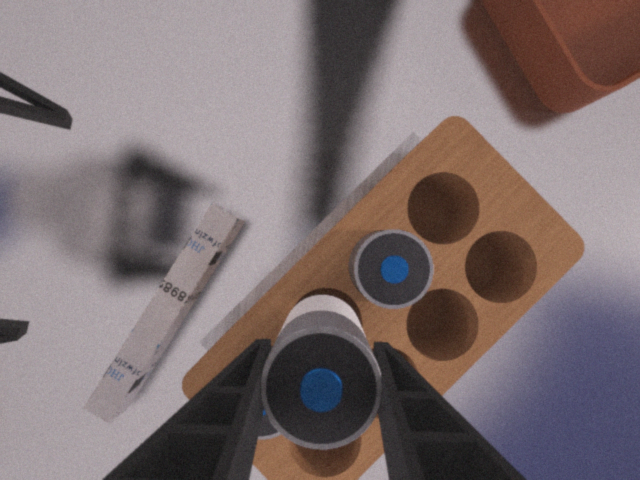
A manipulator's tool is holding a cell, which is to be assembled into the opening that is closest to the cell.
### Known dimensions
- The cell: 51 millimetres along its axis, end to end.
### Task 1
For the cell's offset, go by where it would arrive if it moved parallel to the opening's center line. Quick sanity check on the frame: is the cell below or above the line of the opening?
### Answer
Below
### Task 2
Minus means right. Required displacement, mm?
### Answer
-1.6 mm
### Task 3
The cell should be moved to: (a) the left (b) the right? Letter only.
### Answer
b
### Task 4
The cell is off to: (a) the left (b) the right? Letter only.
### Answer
a
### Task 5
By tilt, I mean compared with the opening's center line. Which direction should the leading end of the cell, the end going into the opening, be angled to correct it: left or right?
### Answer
left
